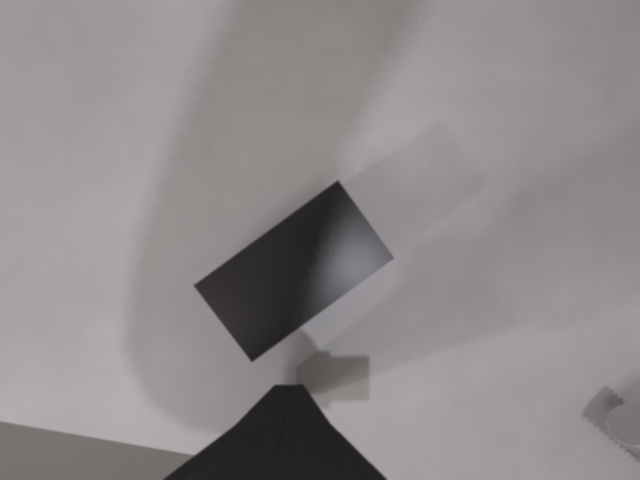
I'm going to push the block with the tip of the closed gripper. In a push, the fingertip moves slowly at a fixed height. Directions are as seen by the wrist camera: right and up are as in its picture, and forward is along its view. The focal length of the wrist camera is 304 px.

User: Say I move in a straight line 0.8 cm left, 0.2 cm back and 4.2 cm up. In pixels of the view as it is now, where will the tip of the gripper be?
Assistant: (271, 303)

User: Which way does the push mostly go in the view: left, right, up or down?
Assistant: up

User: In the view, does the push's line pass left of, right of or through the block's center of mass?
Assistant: Left of it

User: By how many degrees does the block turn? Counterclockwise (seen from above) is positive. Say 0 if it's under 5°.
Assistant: -20

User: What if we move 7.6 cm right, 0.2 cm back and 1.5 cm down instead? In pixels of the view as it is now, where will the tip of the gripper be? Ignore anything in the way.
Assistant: (462, 433)

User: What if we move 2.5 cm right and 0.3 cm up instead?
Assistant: (345, 390)
